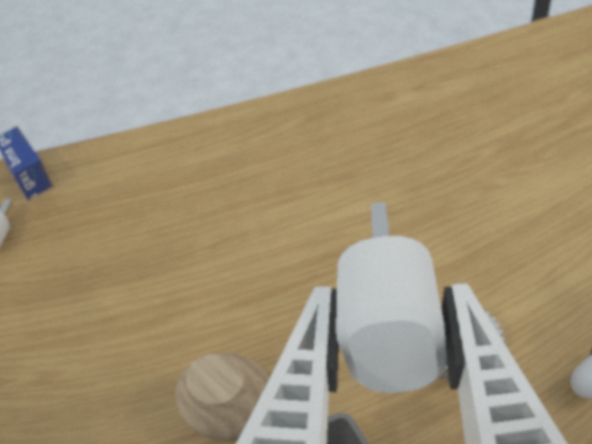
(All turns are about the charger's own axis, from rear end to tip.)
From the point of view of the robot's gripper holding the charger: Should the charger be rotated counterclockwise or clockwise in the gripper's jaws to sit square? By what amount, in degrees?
clockwise, 9 deg
